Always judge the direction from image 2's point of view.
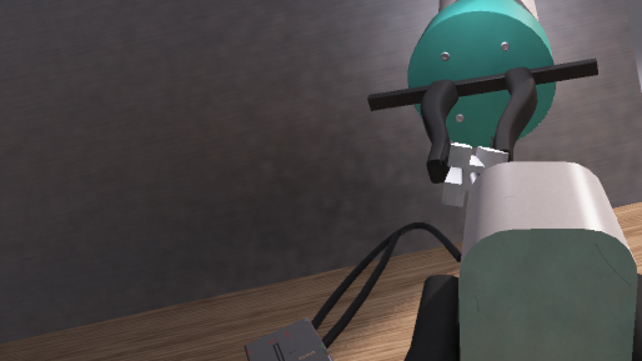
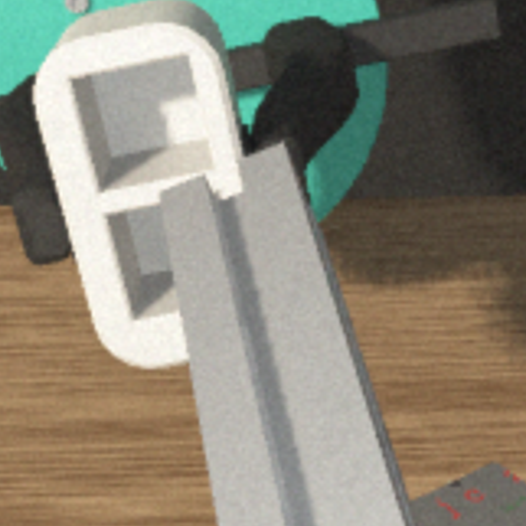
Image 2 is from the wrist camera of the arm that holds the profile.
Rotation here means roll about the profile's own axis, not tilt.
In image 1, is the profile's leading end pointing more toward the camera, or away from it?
toward

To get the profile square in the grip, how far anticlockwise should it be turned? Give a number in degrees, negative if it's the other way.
-18
